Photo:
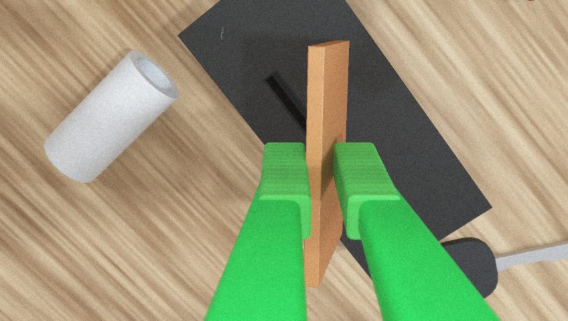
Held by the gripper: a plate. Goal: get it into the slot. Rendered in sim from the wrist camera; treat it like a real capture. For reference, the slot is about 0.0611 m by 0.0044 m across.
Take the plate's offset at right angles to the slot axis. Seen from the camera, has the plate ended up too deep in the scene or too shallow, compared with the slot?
Too shallow

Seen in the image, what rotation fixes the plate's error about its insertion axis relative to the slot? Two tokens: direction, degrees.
anticlockwise 37

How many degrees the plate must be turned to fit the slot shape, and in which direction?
37° counterclockwise

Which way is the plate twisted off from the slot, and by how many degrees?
Clockwise, 37°

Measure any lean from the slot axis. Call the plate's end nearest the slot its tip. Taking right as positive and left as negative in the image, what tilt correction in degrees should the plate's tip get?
-10°

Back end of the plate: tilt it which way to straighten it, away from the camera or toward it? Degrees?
Away from the camera, 5°

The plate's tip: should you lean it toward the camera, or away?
toward

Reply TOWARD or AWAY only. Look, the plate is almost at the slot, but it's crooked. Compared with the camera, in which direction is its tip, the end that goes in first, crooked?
AWAY

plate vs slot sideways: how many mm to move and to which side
3.4 mm, left
